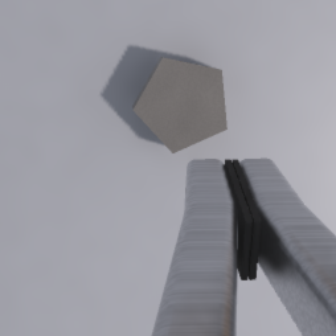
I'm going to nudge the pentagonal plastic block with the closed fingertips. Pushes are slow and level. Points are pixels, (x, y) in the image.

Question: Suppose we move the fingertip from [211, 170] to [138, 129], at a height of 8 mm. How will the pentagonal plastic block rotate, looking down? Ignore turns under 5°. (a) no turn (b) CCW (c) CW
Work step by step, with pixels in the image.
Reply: In the image, it goes mostly left.
The center of mass is at [181, 102].
The push's line passes below the center of mass.
Pushing left, below the center of mass, turns it clockwise.
Answer: c
